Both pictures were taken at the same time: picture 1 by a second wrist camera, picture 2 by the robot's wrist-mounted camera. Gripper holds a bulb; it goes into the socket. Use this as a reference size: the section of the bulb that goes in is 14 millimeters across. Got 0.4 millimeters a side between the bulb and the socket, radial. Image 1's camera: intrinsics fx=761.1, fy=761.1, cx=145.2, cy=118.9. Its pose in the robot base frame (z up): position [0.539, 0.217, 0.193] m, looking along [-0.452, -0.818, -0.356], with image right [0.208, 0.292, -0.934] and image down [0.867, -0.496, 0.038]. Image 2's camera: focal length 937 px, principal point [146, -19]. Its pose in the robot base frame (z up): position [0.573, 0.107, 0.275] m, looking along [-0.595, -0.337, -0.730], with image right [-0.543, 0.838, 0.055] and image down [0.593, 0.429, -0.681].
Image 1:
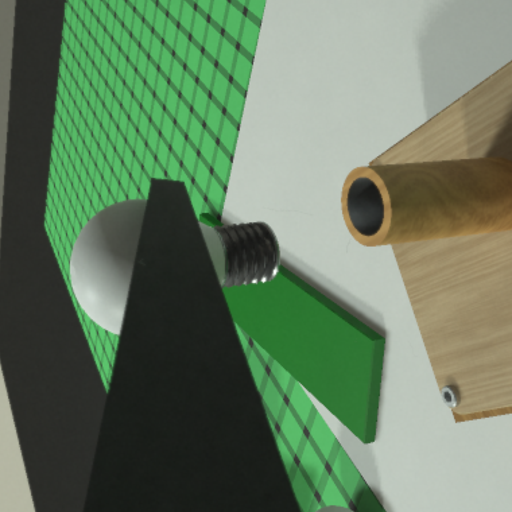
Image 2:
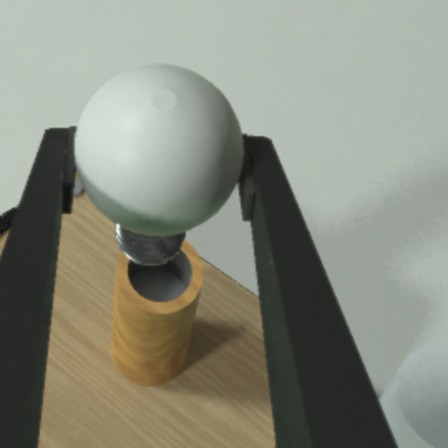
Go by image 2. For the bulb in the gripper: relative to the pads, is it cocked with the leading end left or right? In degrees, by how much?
0 deg
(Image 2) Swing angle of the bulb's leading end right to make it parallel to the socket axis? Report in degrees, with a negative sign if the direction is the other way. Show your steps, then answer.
Leading end at [149, 234]
30 mm back along its center line: [158, 152]
If it were straight, that would be at [159, 151]
The difference has a component of 1.1 px left
At about 5.76 px/mm, that's 1.1 / 5.76 = 0.2 mm
Its back end leans asin(0.2 / 30) = 0° that way
Answer: 0
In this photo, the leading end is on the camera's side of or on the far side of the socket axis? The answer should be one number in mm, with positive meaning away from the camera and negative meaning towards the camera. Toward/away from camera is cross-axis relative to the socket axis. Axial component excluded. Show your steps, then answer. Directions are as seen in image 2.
Image 2: leading end at [149, 234], socket at [159, 271]
Image 1: leading end at [265, 250], socket at [364, 206]
Let g be the gap along the axis, d the offset away from image 2's camera, and s the offset to the right in image 2
s ≈ -3.1 mm
In image 2 it looks 6.5 mm out along the axis: 0.44 g + 0.9 d + 0.01 s = 6.5
In image 1 it looks 23.1 mm out along the axis: 0.81 g + 0.43 d - 0.41 s = 23.1
Solving: g = 31.2 mm, d = -8.0 mm
Answer: -8.0
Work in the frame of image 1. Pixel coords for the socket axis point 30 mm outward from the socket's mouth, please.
[259, 216]
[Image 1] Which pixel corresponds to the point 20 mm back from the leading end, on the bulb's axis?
[186, 261]
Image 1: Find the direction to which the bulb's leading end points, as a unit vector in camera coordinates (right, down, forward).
[0.93, -0.05, 0.36]
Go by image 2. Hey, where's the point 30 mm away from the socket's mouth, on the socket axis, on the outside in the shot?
[169, 204]
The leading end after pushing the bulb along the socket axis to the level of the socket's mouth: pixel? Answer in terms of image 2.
[141, 303]
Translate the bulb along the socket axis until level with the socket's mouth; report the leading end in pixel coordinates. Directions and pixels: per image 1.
[378, 237]
